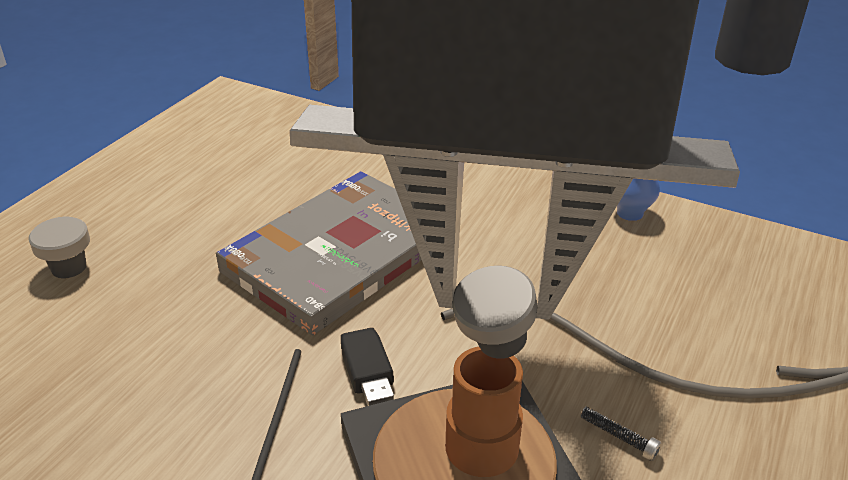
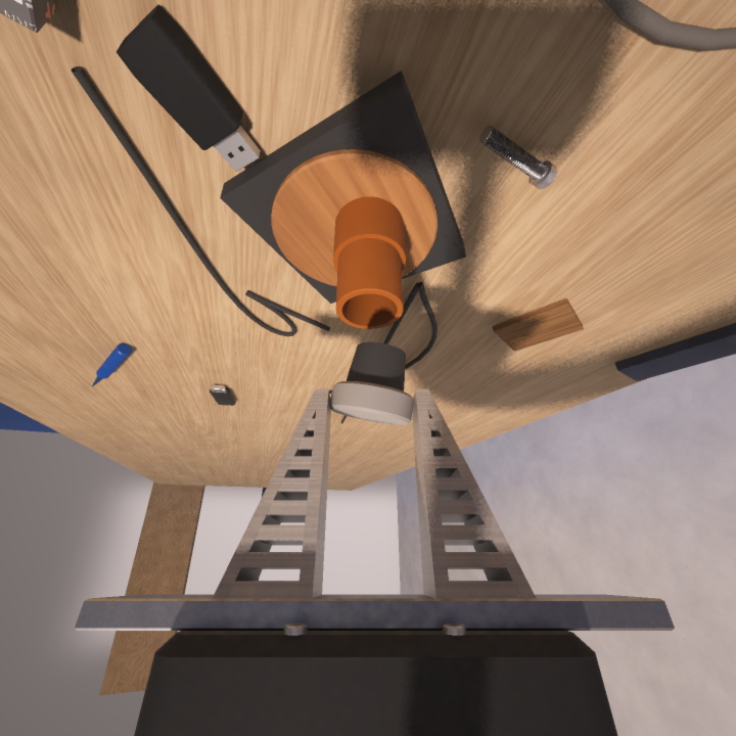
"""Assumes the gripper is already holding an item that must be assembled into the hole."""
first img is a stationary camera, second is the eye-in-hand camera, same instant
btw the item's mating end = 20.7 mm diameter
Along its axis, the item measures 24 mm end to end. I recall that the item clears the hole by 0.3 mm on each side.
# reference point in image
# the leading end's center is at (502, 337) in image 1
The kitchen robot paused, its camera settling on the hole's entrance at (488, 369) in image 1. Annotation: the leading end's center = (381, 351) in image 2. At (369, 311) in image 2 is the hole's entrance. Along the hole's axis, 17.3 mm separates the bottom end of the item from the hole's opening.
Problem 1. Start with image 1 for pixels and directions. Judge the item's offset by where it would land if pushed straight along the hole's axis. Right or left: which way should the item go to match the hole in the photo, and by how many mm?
Left, 4.2 mm
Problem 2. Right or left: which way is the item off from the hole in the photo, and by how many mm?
Right, 4.2 mm
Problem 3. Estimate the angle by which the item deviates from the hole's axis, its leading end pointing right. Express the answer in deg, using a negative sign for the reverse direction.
11
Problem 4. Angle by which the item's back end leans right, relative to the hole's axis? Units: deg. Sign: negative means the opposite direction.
-11
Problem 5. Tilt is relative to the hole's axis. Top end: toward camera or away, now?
toward
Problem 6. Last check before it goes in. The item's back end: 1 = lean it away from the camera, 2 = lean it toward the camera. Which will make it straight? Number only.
1
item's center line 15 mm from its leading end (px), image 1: (496, 312)
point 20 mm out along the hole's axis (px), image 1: (491, 330)
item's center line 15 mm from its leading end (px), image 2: (373, 390)
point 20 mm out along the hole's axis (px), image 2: (369, 357)
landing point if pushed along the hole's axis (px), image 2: (380, 311)
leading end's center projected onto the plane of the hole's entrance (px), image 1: (499, 371)
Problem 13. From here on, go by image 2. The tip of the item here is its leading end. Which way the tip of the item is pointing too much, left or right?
It points too much to the right.
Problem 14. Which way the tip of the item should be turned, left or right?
It should be turned to the left.
